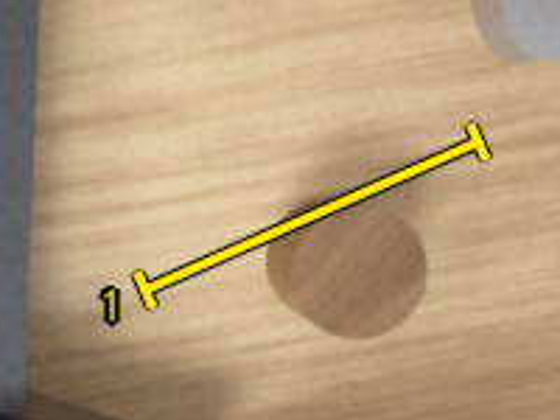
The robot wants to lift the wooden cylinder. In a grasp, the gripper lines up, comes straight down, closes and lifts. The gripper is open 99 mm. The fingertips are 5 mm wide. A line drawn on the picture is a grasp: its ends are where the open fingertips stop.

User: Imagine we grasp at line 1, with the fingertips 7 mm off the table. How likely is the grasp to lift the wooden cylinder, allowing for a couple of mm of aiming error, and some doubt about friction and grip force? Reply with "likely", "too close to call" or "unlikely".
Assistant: unlikely
